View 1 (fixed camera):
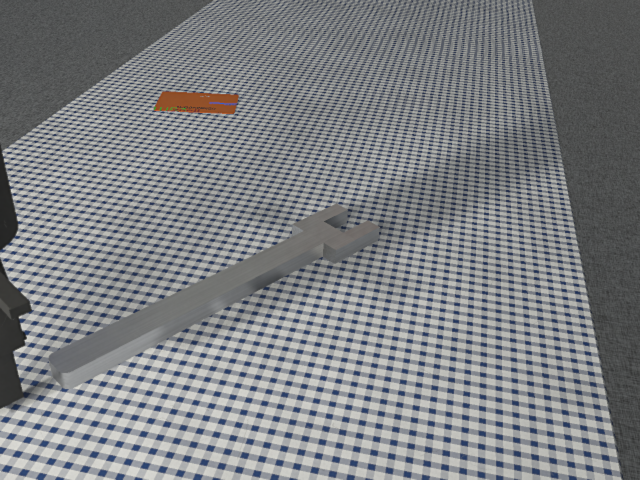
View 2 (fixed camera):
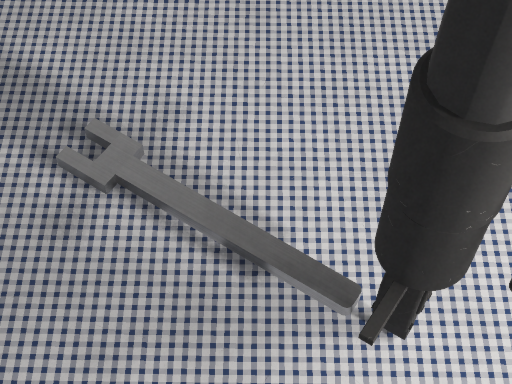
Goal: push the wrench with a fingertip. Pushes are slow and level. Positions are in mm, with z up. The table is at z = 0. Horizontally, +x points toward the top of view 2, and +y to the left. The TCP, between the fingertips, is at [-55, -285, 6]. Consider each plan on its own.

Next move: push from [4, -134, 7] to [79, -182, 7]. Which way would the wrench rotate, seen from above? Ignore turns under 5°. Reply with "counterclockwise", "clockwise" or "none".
counterclockwise

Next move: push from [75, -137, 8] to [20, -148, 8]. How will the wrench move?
It slides along with almost no turn.

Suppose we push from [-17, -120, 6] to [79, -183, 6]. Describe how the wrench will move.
It slides, and turns counterclockwise by about 25° (seen from above).

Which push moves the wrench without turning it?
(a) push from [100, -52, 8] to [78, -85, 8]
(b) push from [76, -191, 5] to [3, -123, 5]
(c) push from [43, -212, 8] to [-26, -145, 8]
(a)

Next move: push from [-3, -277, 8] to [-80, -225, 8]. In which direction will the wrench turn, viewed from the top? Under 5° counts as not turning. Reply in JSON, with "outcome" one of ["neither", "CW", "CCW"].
{"outcome": "CW"}

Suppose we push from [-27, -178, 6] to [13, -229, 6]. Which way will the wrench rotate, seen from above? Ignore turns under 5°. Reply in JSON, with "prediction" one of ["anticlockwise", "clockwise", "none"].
{"prediction": "anticlockwise"}

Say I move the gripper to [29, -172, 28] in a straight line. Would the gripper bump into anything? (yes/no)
yes

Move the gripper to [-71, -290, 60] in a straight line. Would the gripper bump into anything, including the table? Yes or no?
No

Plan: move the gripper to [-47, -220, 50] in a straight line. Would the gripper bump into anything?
No.

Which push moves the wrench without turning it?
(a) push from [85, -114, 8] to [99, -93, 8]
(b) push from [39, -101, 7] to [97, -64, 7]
(a)
